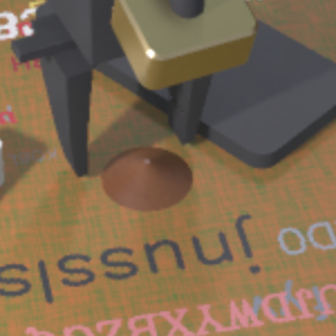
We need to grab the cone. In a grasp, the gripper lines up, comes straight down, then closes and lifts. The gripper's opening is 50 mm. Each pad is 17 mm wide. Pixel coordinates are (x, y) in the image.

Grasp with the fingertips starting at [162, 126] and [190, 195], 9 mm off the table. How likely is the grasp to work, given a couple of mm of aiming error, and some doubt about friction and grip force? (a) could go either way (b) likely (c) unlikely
c
